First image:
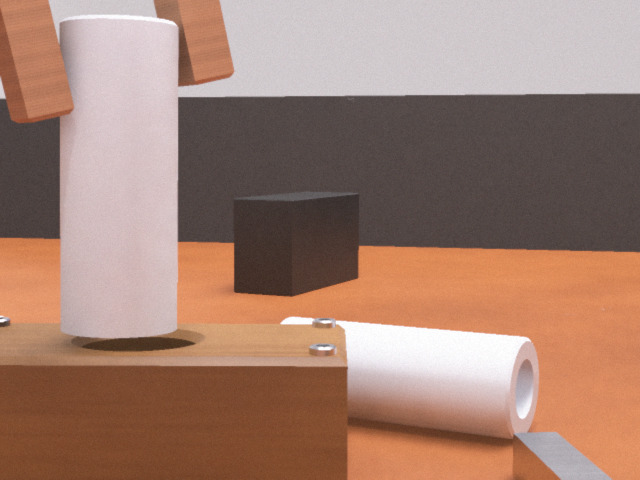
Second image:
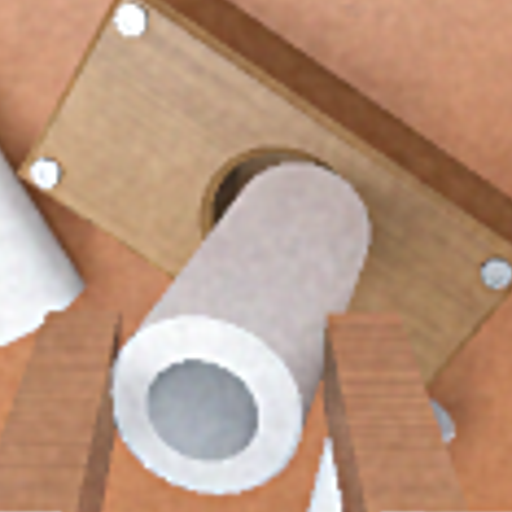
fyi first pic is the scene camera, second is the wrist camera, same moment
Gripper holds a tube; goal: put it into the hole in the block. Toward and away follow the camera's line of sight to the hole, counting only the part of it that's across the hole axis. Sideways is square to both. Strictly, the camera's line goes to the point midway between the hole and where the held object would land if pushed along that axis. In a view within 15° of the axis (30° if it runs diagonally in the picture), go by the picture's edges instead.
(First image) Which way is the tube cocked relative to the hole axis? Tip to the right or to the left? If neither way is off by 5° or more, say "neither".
neither

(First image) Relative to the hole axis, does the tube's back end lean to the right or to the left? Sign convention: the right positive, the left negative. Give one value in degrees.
1

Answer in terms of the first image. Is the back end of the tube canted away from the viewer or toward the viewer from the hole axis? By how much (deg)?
1° away

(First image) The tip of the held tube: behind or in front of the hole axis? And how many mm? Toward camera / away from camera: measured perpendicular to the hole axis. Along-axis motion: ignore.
1.9 mm in front

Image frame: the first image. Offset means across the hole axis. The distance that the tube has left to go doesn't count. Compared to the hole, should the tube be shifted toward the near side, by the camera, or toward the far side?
Toward the far side, 1.9 mm.

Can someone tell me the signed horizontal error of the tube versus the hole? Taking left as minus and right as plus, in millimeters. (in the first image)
-4.6 mm

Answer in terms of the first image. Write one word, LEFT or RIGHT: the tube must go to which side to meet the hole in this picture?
RIGHT

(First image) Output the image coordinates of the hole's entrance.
(139, 338)

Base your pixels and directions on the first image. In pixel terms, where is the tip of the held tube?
(119, 328)

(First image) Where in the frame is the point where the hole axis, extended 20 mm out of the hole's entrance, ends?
(137, 255)

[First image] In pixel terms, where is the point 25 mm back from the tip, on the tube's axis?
(119, 223)

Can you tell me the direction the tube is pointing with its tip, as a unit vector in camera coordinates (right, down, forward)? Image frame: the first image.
[-0.01, 1.00, 0.07]

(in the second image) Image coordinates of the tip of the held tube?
(300, 230)

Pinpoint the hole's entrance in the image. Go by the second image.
(277, 224)

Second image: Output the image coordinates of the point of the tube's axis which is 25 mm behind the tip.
(273, 279)

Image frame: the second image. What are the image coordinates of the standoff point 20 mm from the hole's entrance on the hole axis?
(257, 260)

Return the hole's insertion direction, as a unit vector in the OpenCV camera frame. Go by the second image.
[0.22, -0.41, 0.89]

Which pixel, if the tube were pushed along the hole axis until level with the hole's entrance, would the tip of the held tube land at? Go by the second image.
(302, 226)

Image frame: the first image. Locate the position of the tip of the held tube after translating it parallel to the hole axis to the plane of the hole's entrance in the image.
(119, 340)

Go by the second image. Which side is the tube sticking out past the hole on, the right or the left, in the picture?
right
